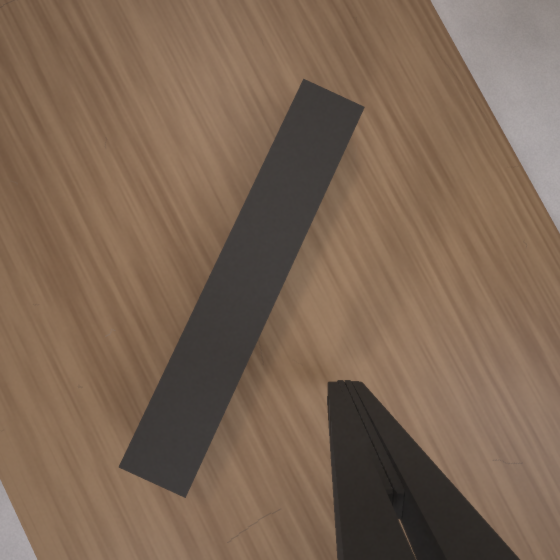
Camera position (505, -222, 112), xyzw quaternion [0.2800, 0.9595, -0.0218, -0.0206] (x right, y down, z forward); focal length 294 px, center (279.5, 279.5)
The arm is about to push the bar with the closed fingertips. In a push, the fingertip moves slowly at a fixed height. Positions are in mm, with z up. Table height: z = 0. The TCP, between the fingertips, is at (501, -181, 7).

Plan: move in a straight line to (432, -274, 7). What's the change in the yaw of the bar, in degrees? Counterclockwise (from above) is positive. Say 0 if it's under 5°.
0

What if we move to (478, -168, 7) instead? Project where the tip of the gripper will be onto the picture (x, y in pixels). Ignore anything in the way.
(418, 385)

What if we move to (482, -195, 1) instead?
(361, 325)
